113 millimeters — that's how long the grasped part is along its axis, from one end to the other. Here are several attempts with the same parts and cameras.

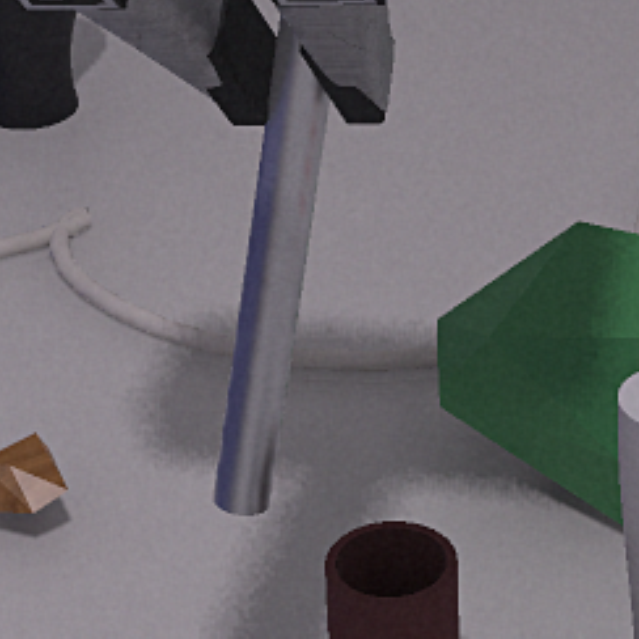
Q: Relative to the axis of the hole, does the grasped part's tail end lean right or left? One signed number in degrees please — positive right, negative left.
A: 10
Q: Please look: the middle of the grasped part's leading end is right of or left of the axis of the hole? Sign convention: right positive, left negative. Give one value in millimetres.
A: -26.3
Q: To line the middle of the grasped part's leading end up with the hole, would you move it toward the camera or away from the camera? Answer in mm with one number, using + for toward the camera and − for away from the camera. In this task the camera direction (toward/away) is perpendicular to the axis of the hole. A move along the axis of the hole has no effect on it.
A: 7.4
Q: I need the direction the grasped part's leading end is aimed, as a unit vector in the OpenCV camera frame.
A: [-0.16, 0.92, 0.36]

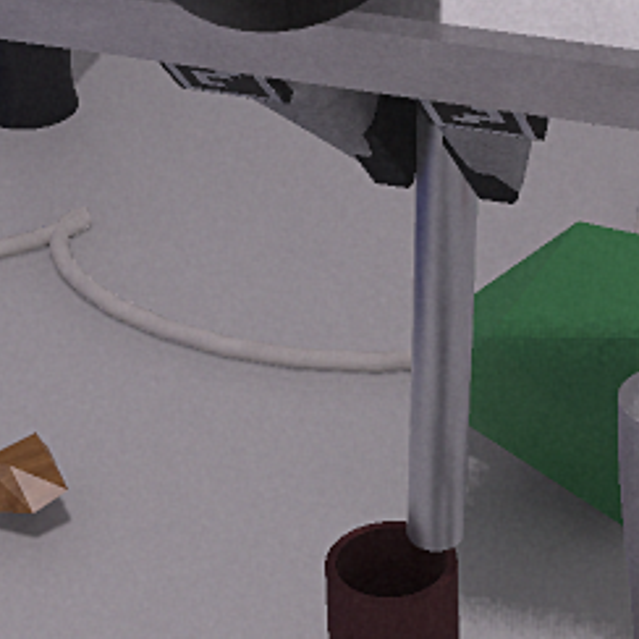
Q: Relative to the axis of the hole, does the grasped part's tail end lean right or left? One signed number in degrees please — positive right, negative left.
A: 2
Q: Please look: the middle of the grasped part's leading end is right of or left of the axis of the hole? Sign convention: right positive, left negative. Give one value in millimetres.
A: 8.1
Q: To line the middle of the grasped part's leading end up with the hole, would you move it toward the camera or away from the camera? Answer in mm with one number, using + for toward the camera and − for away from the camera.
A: -1.1
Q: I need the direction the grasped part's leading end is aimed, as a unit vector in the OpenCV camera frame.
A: [-0.04, 0.85, 0.53]

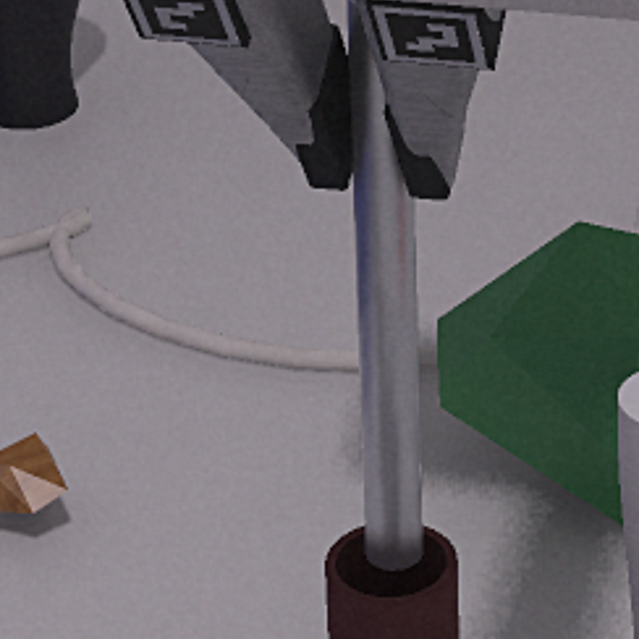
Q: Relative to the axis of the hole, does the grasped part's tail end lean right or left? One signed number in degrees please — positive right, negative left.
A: 0
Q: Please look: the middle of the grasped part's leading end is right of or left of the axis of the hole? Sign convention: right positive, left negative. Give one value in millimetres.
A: 0.6
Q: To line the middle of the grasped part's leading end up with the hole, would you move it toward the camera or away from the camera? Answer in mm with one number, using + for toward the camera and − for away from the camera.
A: 2.5
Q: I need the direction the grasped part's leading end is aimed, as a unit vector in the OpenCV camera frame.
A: [0.00, 0.89, 0.45]

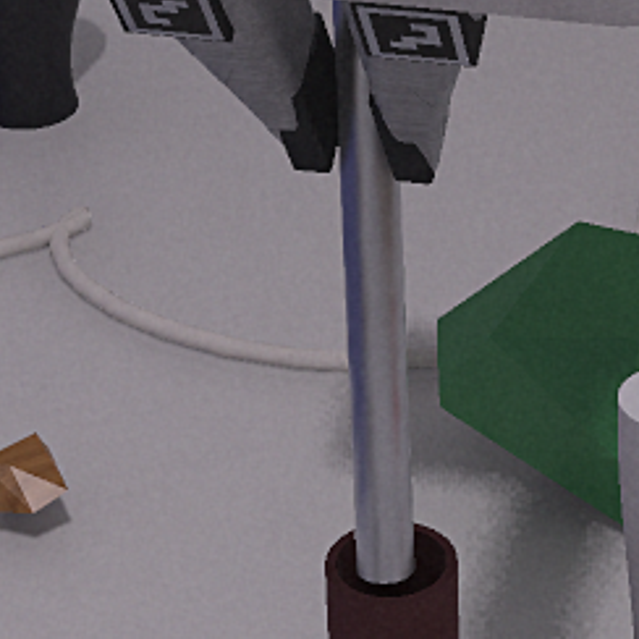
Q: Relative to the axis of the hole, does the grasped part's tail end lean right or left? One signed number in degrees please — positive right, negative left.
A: 0
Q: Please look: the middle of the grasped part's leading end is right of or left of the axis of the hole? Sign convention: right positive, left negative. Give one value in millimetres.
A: -1.0
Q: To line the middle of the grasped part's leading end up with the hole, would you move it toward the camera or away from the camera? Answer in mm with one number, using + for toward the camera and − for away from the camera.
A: -3.7
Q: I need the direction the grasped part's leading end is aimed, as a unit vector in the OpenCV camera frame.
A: [0.02, 0.95, 0.31]
